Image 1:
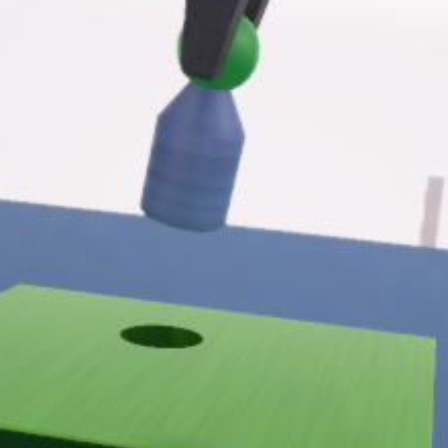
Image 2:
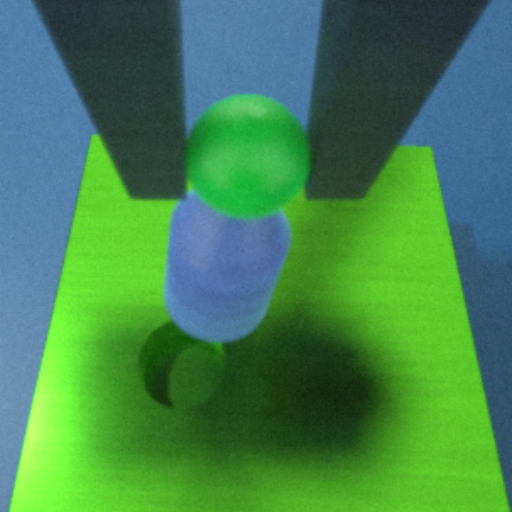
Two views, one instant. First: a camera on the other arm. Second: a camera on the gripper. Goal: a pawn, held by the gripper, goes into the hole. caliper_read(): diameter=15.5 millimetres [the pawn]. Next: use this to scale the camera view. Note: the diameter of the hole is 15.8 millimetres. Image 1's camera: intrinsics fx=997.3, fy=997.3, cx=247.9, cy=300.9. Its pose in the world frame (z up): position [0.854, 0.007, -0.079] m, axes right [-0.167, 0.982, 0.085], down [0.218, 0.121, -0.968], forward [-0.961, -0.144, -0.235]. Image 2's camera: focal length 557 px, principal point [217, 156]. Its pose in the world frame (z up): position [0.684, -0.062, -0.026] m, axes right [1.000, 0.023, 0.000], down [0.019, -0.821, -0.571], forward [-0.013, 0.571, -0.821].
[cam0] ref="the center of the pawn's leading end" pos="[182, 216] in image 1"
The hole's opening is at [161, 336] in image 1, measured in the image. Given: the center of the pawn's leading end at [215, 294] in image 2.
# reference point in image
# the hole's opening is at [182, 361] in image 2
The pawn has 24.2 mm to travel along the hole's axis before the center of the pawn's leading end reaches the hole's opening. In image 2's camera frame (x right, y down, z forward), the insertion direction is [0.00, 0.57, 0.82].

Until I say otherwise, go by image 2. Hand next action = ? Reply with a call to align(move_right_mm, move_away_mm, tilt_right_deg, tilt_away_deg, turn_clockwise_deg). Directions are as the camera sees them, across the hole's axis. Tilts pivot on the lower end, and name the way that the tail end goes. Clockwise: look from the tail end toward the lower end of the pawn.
align(-6.5, -2.8, -8, -9, 0)
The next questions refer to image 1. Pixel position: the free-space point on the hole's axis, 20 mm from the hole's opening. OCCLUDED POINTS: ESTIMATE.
[168, 232]
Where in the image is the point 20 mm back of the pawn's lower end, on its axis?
[206, 106]
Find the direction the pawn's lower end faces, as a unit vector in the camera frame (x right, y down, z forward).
[-0.23, 0.90, 0.37]
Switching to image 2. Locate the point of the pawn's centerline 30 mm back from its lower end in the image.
[247, 154]
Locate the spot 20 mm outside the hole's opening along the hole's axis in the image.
[175, 326]
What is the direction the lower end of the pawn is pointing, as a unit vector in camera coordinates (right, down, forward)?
[-0.12, 0.69, 0.71]
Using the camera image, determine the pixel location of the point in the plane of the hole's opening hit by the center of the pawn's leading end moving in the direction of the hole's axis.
[216, 342]
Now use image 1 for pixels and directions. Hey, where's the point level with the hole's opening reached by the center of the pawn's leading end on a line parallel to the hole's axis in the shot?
[172, 347]
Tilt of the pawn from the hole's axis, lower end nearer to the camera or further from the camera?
further
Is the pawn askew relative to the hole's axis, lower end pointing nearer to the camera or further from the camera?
further
